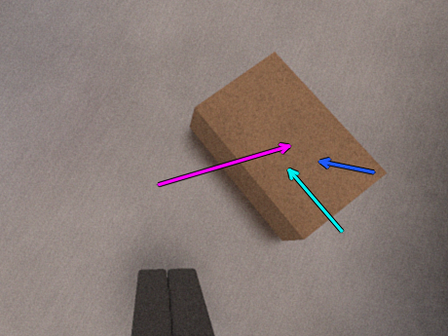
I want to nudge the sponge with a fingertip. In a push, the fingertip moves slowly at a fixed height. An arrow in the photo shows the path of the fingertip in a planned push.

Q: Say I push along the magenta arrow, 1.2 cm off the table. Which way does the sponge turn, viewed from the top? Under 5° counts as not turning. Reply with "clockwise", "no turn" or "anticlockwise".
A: no turn
